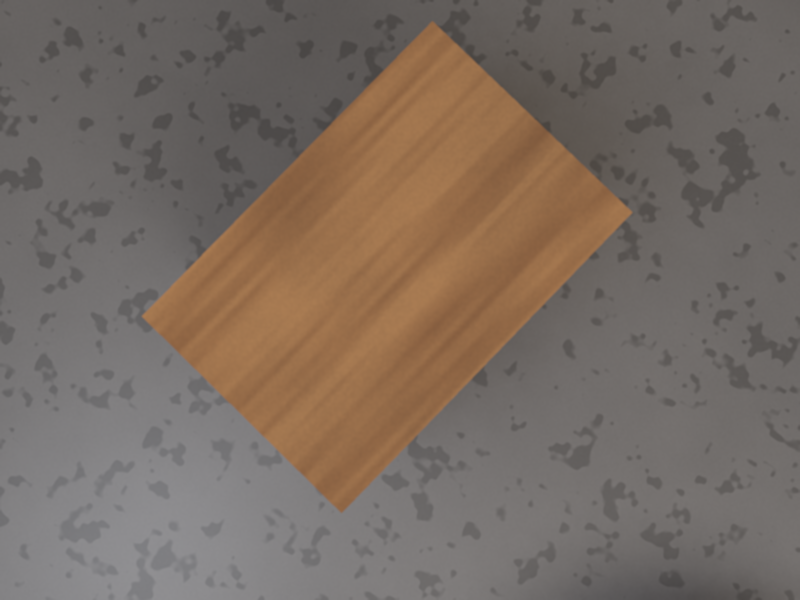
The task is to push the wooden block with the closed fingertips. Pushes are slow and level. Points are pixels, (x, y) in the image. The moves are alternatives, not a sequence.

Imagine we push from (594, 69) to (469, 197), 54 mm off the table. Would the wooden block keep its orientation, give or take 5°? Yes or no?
Yes

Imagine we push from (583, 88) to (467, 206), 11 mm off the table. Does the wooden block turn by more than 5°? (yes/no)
no
